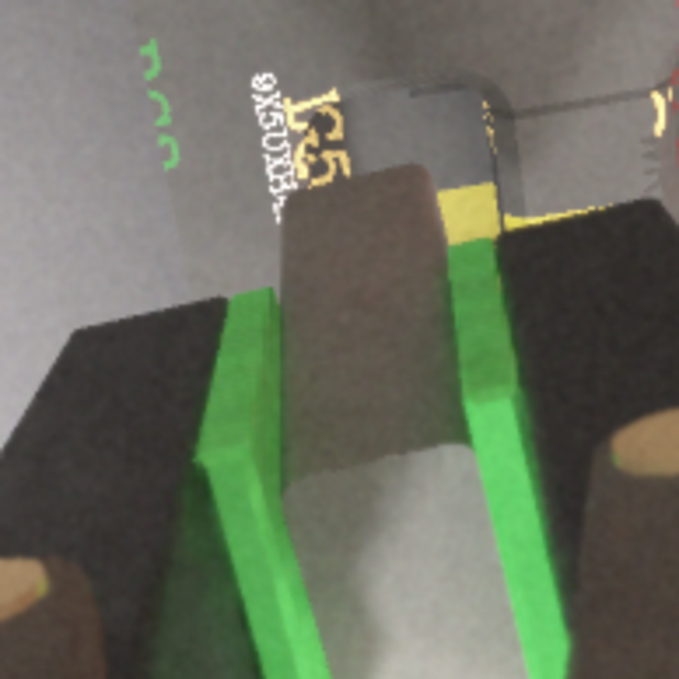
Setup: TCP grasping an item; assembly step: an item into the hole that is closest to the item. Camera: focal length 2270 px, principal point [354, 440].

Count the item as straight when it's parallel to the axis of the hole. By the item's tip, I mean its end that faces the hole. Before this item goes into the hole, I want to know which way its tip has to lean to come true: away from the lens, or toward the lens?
Toward the lens

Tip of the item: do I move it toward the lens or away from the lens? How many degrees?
Toward the lens, 2°

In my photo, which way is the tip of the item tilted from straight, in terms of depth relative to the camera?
Away from the camera

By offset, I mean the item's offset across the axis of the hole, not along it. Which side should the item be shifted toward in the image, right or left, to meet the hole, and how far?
Right, 2.6 mm

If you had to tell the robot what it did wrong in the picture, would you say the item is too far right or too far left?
I'd say it's too far left.

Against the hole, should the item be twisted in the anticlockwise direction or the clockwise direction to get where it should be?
clockwise

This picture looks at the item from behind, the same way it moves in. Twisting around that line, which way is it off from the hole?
Counterclockwise.

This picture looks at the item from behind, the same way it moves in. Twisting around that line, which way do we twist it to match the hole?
Clockwise.

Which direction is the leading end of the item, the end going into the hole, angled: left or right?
right

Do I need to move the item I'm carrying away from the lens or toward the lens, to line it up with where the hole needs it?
I need to move it away from the lens.

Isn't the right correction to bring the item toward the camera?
No

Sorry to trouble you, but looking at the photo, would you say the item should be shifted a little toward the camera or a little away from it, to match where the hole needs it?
away
